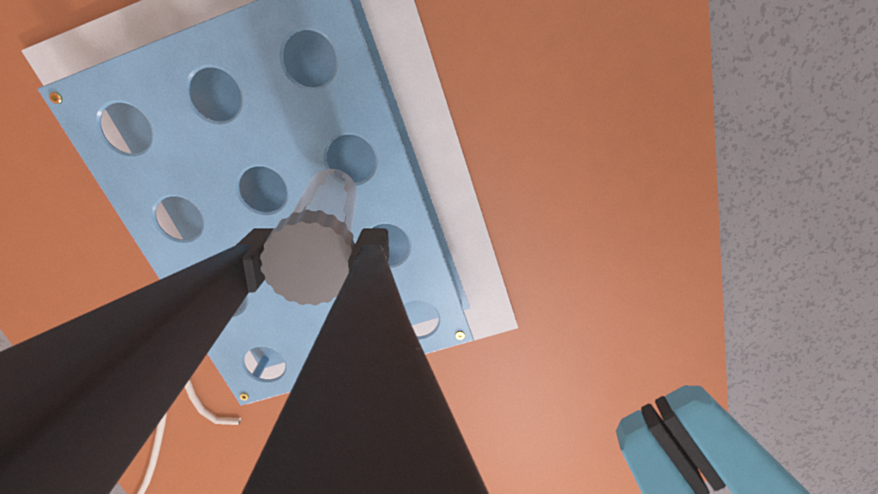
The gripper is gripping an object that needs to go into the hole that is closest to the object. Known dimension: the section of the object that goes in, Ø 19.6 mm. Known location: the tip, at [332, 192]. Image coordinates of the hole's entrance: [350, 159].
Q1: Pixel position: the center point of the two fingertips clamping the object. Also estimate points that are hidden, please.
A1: [321, 243]
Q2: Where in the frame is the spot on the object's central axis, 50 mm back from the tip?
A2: [317, 239]
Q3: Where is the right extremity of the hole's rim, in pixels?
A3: [375, 159]
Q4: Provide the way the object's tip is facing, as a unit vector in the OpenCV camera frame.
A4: [-0.12, -0.39, 0.91]
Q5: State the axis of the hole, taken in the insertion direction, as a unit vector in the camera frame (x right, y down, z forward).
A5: [0.00, -0.39, 0.92]
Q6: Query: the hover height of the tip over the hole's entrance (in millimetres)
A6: 12 mm
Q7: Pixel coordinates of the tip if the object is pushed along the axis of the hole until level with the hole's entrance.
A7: [338, 184]
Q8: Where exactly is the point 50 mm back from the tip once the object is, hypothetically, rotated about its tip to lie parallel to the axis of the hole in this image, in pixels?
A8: [297, 239]
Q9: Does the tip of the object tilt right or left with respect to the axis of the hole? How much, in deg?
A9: Left, 7 deg
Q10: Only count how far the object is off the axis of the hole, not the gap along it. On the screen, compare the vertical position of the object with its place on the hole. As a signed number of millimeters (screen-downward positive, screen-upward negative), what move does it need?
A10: -10 mm
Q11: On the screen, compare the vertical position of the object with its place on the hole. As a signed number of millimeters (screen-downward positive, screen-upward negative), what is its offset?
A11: +10 mm
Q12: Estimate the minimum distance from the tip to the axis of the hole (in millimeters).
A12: 12 mm
